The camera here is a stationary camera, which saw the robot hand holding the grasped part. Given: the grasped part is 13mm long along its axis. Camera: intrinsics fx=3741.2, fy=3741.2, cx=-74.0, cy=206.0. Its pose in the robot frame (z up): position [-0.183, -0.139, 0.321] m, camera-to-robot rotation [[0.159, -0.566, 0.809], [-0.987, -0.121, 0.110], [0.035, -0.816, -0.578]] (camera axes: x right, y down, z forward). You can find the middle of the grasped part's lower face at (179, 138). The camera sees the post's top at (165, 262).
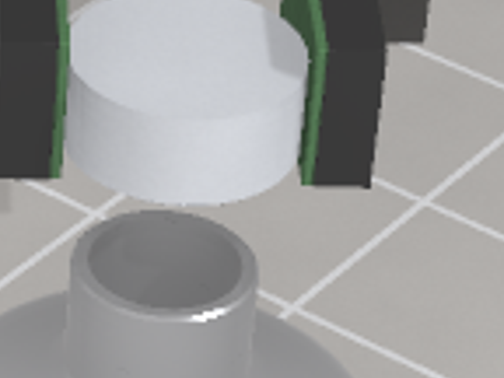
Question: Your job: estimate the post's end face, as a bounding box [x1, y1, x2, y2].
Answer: [75, 210, 255, 316]
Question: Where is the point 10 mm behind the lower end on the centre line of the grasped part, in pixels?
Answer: (185, 71)
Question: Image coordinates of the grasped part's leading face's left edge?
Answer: (60, 127)
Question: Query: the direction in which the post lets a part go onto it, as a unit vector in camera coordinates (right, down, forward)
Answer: [-0.04, 0.82, 0.58]
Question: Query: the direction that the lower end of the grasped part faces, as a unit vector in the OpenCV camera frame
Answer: [-0.04, 0.82, 0.58]
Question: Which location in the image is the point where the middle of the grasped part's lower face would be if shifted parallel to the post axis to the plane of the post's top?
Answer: (169, 252)
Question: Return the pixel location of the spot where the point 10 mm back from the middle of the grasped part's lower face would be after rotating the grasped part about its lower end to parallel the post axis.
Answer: (185, 71)
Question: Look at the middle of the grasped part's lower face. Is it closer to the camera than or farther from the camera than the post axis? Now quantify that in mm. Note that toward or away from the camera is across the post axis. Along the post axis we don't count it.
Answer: 2 mm farther
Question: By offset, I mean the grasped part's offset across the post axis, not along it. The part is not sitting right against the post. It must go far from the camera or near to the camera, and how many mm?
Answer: Near to the camera, by 2 mm.
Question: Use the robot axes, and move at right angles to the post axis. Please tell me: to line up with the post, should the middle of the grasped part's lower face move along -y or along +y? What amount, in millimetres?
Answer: 0 mm
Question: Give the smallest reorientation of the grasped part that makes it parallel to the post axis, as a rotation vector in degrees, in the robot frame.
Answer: [0, 0, 0]
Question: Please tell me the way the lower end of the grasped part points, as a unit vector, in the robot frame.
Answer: [0.00, 0.00, -1.00]
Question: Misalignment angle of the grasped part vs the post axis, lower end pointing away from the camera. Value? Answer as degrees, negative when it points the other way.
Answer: 0
